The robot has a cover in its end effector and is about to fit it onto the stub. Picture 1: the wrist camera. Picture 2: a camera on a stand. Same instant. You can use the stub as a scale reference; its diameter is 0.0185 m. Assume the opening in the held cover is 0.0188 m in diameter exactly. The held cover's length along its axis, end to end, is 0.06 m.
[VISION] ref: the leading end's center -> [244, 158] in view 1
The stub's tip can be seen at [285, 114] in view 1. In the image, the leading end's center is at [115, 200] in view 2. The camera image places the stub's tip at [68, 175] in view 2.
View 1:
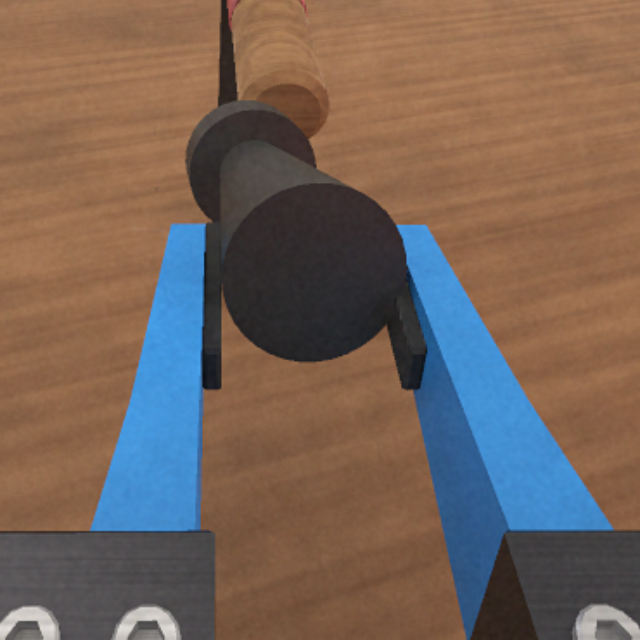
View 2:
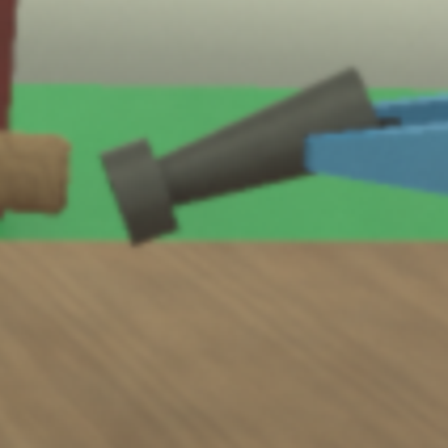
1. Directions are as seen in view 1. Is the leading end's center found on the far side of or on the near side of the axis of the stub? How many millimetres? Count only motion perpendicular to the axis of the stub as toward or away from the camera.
Far side, 1.7 mm

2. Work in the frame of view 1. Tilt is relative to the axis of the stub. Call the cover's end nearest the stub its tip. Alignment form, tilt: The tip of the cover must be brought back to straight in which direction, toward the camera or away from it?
The tip must be brought back 22° toward the camera.

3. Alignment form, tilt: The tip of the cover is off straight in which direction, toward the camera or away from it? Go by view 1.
The tip is off straight by 22° away from the camera.

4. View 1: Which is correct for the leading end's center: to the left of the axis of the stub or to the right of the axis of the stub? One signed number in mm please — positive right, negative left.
-9.1

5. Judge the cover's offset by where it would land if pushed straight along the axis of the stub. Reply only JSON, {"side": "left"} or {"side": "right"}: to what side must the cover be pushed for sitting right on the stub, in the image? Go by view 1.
{"side": "right"}

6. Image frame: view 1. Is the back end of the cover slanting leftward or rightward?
It slants rightward.
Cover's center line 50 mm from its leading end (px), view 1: [298, 246]
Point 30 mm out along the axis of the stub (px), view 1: [302, 209]
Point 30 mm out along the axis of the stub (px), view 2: [200, 184]
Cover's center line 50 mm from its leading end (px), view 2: [327, 126]
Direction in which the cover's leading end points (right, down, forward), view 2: [-0.94, 0.33, 0.08]
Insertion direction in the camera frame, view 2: [-1.00, -0.07, 0.06]
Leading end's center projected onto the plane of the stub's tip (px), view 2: [67, 197]
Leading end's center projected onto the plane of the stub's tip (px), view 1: [241, 127]

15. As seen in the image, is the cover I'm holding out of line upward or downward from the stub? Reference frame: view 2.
downward

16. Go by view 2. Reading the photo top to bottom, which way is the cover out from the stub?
Toward the bottom
